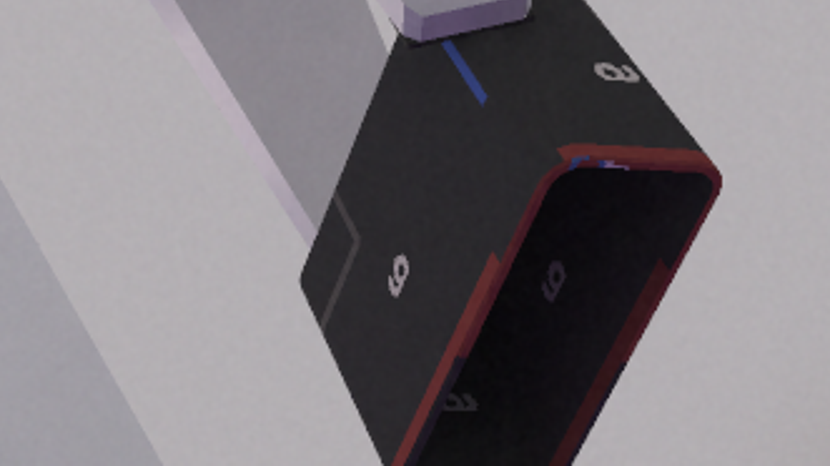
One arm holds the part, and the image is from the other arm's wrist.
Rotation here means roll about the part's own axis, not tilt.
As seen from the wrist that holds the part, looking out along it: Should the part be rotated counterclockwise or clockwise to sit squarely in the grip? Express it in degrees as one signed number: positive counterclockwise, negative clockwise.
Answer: -19

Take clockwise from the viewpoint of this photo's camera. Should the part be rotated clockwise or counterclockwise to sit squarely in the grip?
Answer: counterclockwise

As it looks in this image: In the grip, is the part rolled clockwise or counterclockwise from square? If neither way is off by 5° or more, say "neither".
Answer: clockwise

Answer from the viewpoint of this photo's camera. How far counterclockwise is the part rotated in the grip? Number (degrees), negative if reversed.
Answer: -19
